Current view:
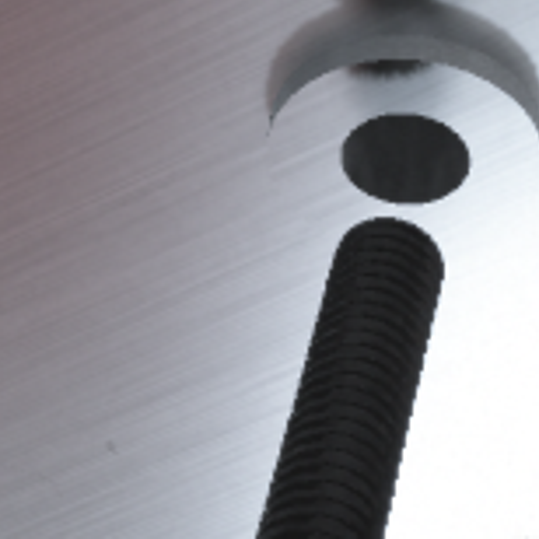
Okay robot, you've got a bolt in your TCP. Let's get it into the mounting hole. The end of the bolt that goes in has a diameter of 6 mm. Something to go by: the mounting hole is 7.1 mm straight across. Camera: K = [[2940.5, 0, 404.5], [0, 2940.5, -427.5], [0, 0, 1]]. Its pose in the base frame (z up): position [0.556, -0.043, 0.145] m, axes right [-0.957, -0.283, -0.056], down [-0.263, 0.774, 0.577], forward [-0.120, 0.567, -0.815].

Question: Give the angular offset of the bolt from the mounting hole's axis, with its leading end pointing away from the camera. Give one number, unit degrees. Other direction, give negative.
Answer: 12
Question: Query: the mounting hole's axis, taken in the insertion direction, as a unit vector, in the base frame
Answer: [0.00, 0.00, -1.00]
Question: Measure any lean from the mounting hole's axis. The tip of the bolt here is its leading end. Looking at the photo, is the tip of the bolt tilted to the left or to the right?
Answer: To the right.
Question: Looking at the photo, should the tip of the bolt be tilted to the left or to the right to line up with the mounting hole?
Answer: To the left.
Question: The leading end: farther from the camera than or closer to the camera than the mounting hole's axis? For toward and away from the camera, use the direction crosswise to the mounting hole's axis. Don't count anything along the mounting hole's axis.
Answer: farther
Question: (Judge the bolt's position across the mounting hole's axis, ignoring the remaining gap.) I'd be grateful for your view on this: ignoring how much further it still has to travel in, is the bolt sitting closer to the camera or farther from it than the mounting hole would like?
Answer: farther
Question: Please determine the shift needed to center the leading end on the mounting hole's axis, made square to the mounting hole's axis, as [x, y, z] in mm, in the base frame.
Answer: [0.0, -1.4, 0.0]
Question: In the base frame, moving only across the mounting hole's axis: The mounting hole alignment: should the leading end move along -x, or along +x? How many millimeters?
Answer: 0 mm
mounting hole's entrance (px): [405, 159]
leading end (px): [390, 260]
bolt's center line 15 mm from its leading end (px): [343, 447]
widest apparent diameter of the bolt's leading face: 109 px
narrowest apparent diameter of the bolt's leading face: 89 px
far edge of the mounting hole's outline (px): [401, 204]
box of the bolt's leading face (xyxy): [337, 214, 444, 305]
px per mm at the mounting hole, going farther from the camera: 12.9
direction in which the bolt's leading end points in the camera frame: [0.15, -0.39, 0.91]
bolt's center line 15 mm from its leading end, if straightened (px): [372, 496]
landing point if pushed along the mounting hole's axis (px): [397, 176]
